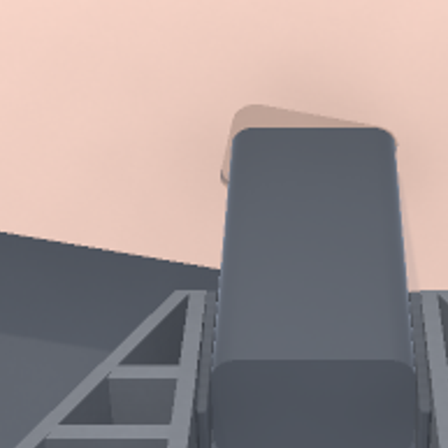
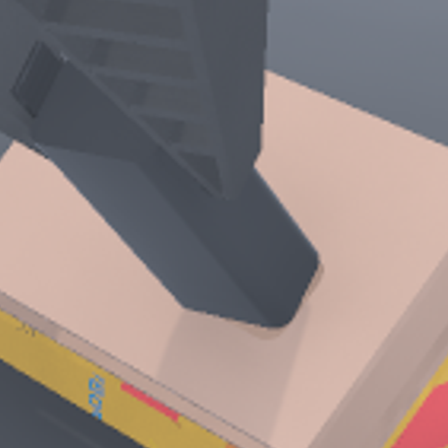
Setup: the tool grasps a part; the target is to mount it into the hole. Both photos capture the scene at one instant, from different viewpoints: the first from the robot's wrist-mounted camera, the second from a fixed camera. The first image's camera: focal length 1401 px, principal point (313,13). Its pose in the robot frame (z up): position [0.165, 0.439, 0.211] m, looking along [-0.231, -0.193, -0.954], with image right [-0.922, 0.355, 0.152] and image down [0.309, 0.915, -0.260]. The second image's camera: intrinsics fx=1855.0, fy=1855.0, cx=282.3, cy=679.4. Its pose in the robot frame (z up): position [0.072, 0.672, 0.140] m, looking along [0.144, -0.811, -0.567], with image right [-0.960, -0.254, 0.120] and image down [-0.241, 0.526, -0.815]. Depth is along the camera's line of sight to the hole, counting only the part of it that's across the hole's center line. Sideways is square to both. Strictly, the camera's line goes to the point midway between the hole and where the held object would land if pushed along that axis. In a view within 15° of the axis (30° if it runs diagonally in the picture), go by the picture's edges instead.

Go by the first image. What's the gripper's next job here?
Twist the part 12 deg clockwise, as seen from its rear end. Move the part 0.6 mm to the left and 0.6 mm toward the viewer. Then push it straight in.
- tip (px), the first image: (313,171)
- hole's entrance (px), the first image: (308,161)
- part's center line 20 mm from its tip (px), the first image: (313,272)
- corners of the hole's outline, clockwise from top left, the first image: (237,100), (402,130), (376,218), (216,190)
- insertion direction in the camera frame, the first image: [0.00, -0.49, 0.87]
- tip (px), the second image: (247,278)
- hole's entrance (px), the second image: (250,279)
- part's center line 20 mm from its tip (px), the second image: (185,202)
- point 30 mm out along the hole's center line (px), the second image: (154,161)
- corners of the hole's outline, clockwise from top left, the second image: (228,214), (331,265), (273,346), (172,292)
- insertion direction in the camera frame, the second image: [0.41, 0.34, 0.85]
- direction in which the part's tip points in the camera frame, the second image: [0.41, 0.34, 0.85]
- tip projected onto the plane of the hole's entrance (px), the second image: (252,283)
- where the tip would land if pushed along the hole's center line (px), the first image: (313,165)
